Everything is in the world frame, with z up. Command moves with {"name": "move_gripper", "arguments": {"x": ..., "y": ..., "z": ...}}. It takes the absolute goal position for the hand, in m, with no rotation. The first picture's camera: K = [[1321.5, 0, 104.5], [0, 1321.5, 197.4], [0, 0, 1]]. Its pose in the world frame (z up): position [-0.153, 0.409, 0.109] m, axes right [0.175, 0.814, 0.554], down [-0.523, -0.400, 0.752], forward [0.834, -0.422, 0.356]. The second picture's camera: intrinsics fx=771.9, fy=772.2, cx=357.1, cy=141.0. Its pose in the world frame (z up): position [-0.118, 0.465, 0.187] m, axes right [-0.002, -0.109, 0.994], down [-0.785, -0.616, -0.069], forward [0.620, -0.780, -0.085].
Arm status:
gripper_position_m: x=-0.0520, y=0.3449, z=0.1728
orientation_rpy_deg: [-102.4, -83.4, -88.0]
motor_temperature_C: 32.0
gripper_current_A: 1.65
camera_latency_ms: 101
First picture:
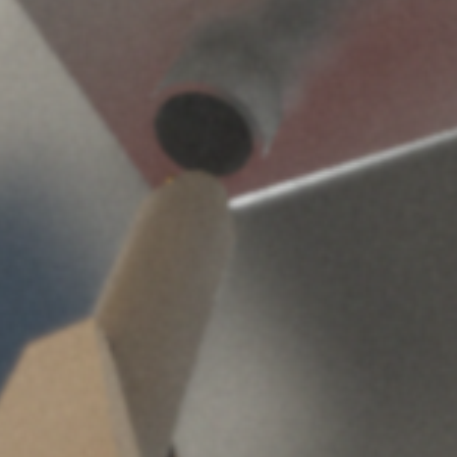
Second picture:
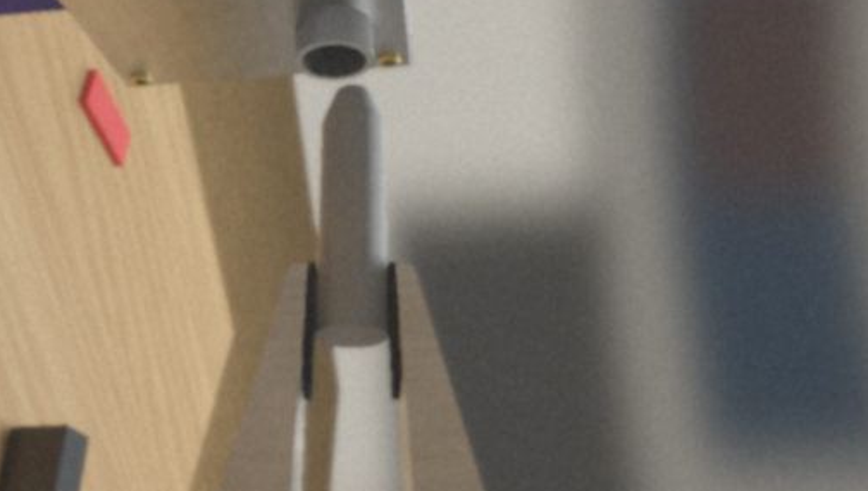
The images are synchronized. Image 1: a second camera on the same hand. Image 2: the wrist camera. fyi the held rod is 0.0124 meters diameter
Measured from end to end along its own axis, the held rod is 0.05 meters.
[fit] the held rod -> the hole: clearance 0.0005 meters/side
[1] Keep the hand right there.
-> {"name": "move_gripper", "arguments": {"x": -0.0520, "y": 0.3449, "z": 0.1728}}

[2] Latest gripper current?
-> 1.65 A
